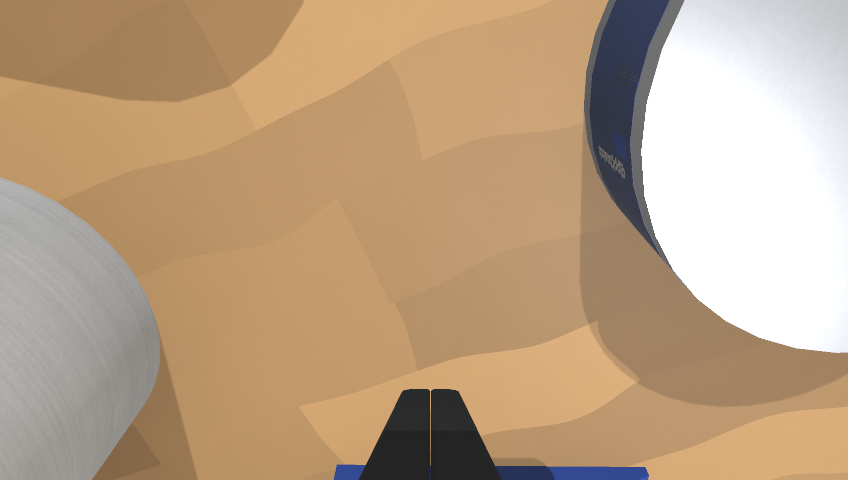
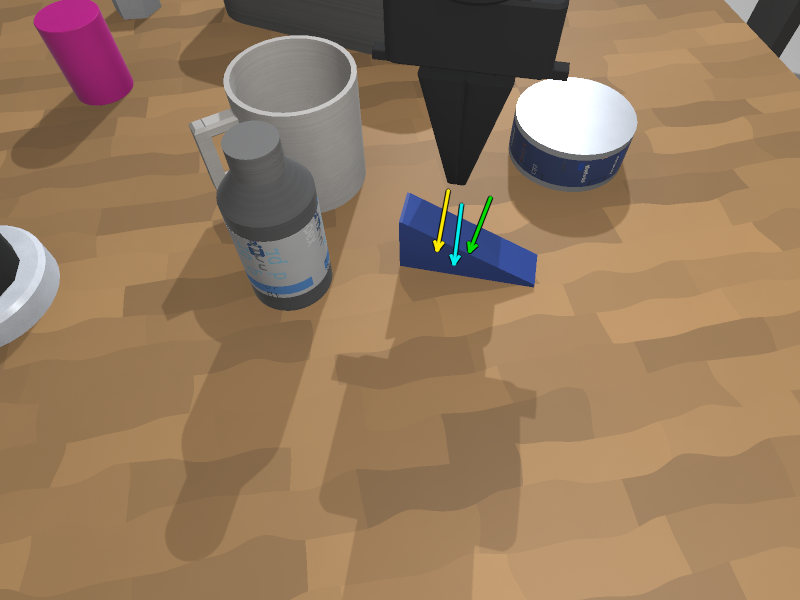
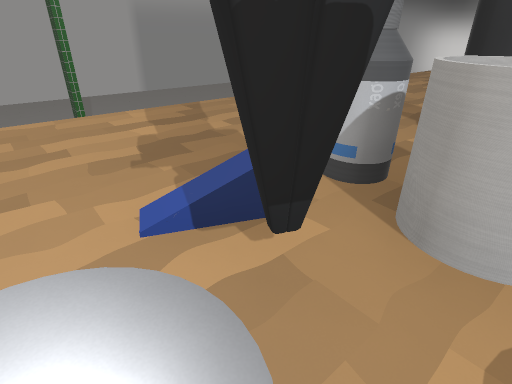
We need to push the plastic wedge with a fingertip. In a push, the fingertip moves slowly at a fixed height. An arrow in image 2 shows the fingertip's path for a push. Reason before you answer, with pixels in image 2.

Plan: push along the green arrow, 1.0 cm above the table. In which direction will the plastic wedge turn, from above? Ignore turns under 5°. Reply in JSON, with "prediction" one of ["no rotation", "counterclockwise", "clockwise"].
Center of mass: (450, 244)
Path: (490, 197) to (469, 251)
Looking along the push, its line passes 1.2 cm left of the center of mass.
Pushing on the left turns it clockwise.
Answer: {"prediction": "clockwise"}
